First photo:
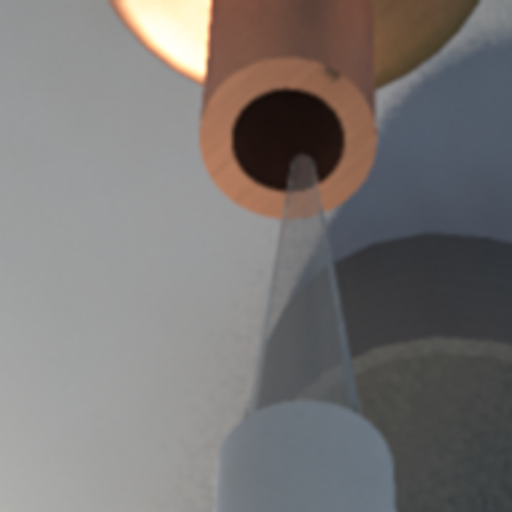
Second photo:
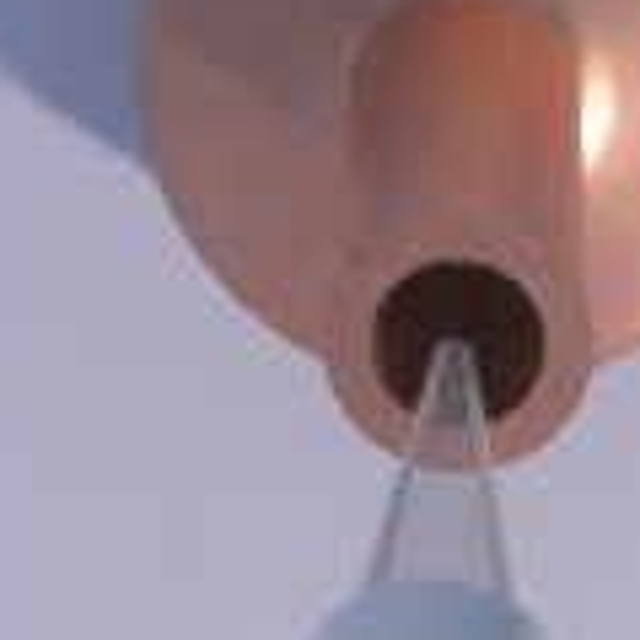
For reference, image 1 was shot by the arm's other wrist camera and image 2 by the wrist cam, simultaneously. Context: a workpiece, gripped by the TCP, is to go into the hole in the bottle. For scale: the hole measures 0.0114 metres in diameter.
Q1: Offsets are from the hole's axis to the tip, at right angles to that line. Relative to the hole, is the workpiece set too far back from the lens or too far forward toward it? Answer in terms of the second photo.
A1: Too far forward toward the lens, 1.6 mm.
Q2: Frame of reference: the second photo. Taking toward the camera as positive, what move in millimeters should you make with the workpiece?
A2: -1.6 mm
